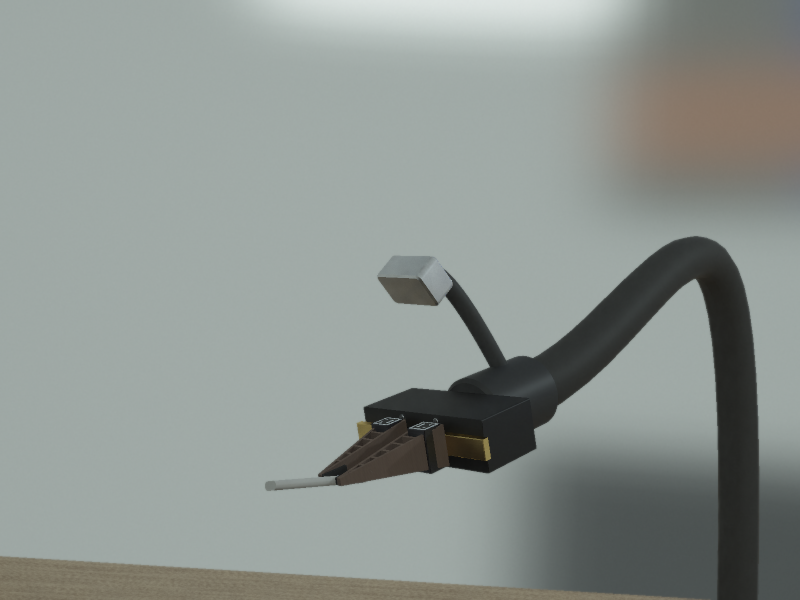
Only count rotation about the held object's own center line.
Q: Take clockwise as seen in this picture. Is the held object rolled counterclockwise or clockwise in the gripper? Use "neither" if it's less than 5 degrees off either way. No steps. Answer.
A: Counterclockwise
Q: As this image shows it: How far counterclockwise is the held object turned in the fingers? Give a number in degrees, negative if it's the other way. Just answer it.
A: 12
